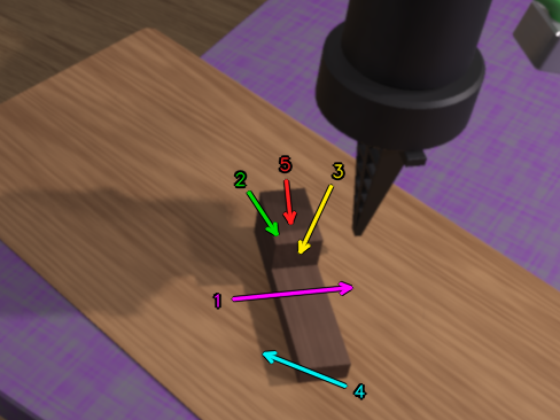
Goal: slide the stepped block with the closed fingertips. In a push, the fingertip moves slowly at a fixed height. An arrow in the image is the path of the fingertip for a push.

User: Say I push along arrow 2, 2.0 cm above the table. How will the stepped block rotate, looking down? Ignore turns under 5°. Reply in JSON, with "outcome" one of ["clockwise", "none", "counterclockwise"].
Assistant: {"outcome": "none"}
